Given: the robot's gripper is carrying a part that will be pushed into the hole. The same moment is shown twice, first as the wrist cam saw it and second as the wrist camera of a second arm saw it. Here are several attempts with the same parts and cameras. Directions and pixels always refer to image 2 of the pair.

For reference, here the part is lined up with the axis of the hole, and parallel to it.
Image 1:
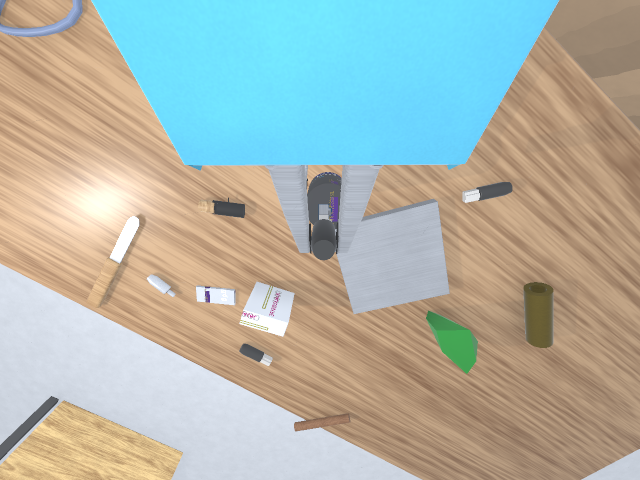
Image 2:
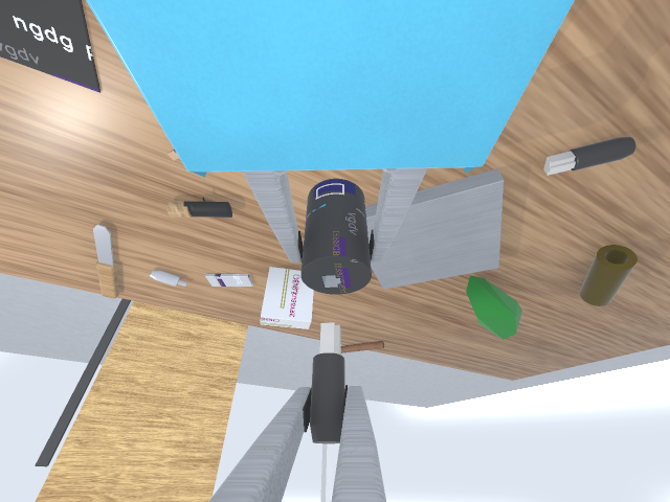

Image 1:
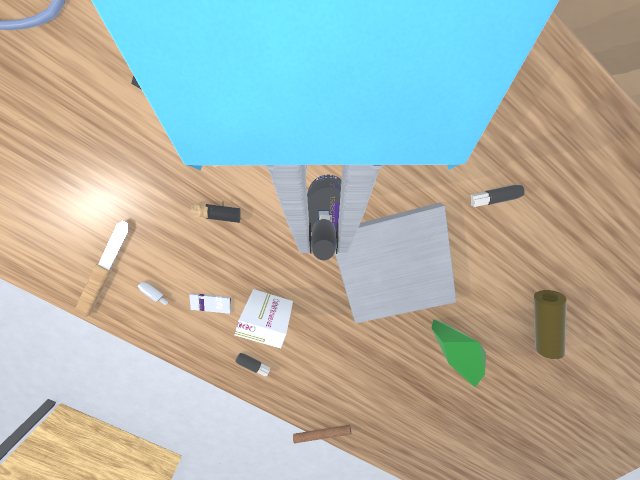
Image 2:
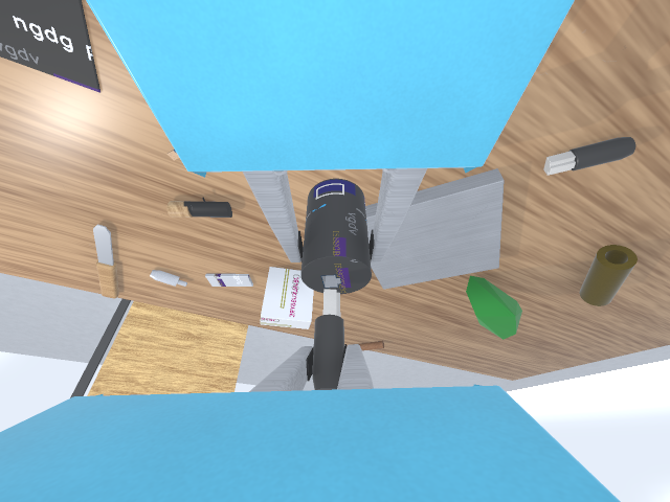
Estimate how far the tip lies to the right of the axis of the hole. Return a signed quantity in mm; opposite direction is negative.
0
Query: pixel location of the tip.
(329, 294)

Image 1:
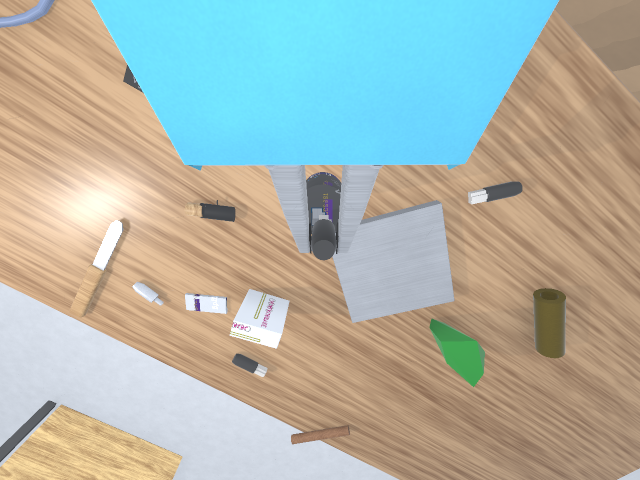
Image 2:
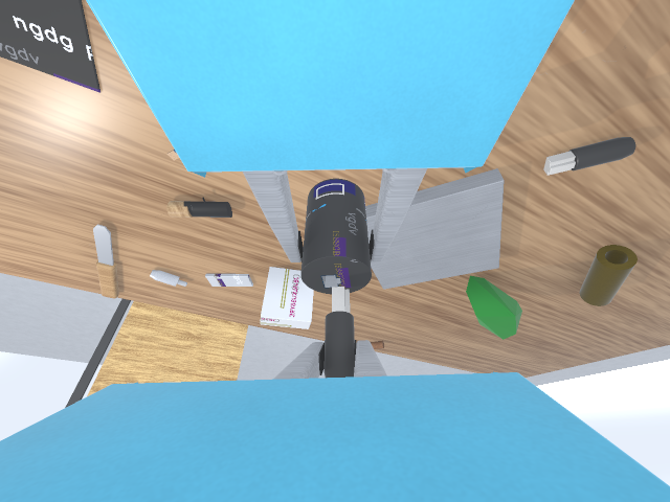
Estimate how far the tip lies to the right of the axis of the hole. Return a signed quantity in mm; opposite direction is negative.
5
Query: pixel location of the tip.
(339, 291)

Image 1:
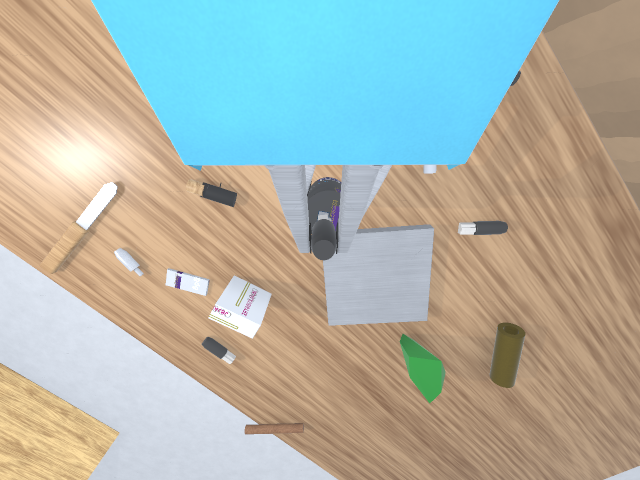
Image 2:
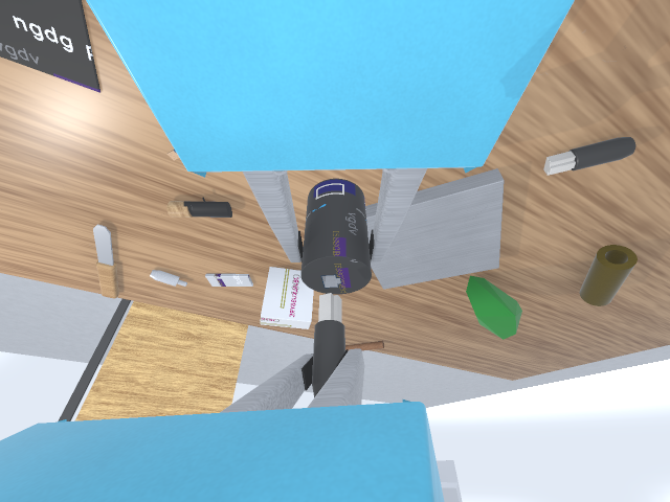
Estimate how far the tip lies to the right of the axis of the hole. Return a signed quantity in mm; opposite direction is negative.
0
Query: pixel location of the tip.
(330, 298)

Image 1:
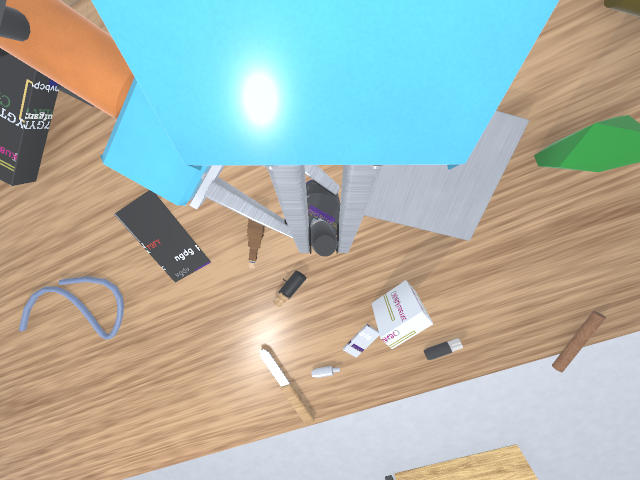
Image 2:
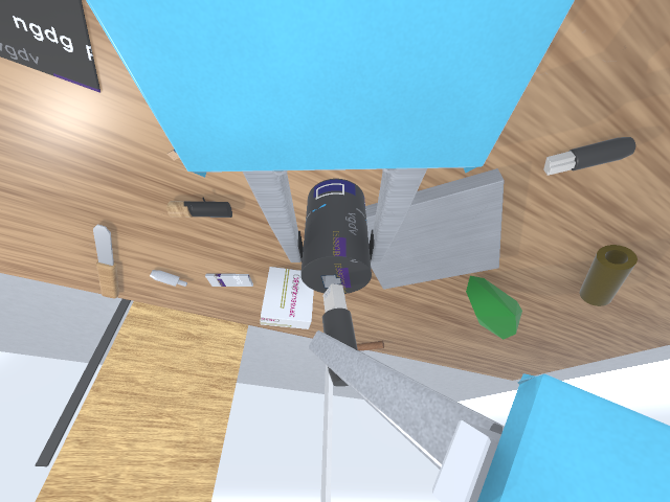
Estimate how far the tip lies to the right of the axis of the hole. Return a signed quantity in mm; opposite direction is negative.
1
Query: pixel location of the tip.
(332, 289)

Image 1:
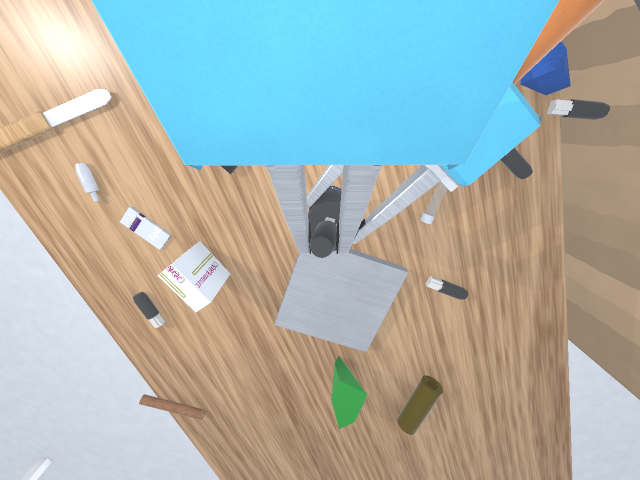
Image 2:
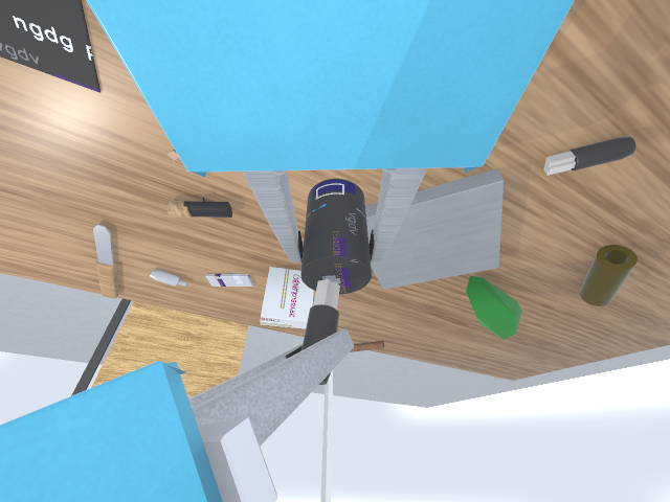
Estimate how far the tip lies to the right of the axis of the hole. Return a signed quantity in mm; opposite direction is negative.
0
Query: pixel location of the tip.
(329, 285)
